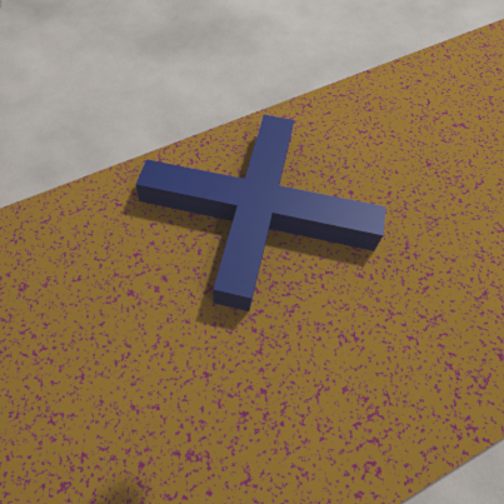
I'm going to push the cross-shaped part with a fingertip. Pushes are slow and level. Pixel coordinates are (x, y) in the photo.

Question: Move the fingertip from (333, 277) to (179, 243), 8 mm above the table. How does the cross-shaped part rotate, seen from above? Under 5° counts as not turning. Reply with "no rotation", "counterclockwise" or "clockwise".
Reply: clockwise
